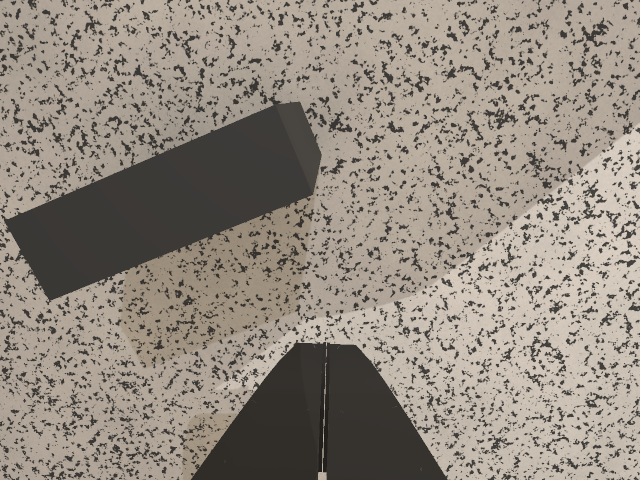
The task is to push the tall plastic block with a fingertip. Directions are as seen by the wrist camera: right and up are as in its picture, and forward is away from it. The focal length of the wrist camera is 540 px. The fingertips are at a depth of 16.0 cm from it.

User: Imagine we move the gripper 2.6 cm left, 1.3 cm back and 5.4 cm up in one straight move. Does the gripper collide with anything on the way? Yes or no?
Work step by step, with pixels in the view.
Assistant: Path of the gripper's tip: (325, 368) to (231, 182)
Height above the table: 1.5 cm to 1.5 cm
After 3.7 cm, a finger hits the tall plastic block at (132, 267).
Answer: Yes
